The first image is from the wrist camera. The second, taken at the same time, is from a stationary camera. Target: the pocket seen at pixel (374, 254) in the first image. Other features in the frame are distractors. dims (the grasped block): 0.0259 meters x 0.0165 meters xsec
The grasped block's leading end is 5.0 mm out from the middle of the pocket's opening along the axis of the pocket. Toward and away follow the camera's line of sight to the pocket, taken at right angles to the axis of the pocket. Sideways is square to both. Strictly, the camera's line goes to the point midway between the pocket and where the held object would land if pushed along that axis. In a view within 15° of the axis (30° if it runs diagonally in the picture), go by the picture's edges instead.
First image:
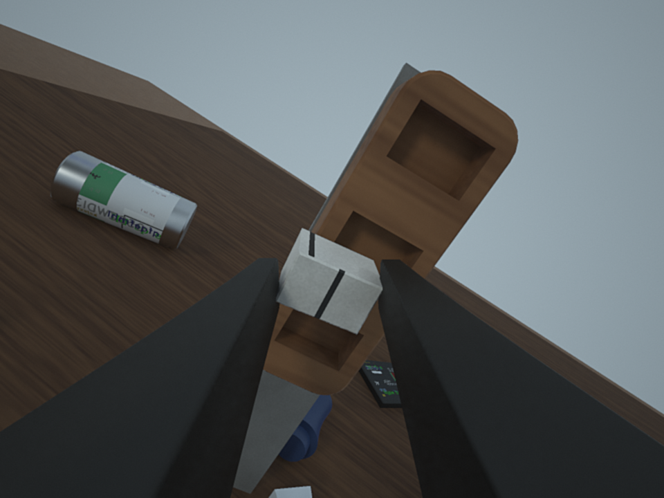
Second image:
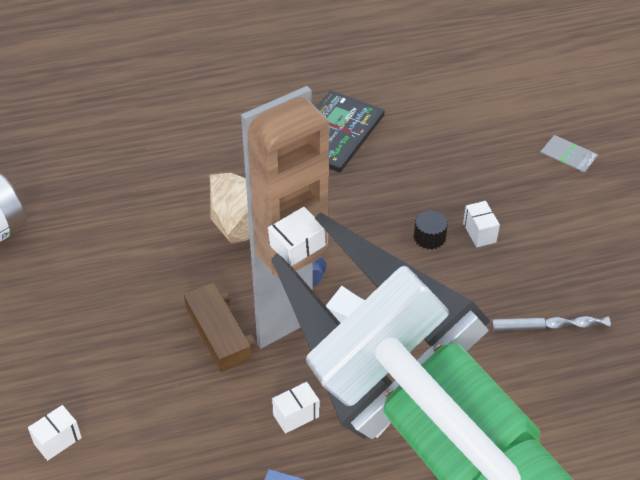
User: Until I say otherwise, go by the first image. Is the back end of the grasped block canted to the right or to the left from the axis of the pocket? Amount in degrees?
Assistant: 2 degrees right
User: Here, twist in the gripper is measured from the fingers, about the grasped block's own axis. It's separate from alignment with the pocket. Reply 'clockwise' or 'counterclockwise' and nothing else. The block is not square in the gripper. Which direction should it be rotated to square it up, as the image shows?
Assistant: counterclockwise
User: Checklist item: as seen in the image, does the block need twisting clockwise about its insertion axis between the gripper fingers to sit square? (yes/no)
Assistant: No
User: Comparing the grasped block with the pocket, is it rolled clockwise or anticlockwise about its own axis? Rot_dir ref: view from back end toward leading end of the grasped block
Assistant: anticlockwise
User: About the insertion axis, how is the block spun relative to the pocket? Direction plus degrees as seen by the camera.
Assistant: CCW 4°
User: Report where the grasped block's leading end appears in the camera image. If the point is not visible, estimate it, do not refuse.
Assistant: (327, 264)
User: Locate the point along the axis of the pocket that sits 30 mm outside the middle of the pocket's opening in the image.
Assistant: (387, 293)
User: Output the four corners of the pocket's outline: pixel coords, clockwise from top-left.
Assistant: (353, 210), (423, 250), (393, 293), (324, 257)
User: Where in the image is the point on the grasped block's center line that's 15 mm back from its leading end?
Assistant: (328, 285)
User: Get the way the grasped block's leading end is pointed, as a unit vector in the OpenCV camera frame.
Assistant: [-0.04, -0.35, 0.93]
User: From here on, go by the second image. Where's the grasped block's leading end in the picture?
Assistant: (286, 225)
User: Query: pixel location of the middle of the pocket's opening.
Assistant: (299, 200)
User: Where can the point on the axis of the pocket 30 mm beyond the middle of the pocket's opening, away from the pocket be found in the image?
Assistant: (328, 231)
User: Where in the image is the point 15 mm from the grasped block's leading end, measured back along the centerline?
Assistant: (301, 240)
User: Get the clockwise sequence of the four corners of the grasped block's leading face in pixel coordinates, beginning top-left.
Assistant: (268, 227), (302, 207), (304, 223), (270, 243)
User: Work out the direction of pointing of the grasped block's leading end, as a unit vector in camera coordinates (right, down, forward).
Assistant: [-0.59, -0.60, 0.53]
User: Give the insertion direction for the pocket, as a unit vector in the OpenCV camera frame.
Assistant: [-0.56, -0.62, 0.55]
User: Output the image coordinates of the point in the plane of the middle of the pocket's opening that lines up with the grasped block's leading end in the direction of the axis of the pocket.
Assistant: (281, 220)
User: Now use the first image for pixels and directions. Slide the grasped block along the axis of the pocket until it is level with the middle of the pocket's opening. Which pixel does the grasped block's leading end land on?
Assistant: (327, 259)
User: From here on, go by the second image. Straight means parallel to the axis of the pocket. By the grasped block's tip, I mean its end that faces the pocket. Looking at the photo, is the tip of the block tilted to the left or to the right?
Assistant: To the left.
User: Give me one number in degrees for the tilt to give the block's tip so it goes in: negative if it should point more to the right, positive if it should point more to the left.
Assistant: -2°
